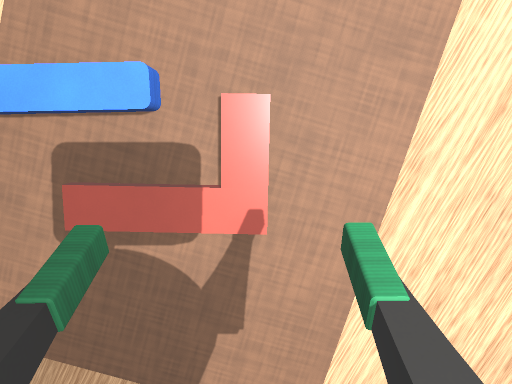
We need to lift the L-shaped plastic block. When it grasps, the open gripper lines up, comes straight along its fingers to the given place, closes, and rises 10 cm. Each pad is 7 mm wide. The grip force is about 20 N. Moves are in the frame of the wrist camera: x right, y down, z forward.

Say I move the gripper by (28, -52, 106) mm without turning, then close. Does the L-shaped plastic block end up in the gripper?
No

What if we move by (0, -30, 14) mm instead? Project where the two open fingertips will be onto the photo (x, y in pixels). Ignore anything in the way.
(126, 133) and (330, 131)

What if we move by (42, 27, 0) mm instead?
(265, 340) and (501, 339)

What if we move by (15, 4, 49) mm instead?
(194, 233) and (349, 232)
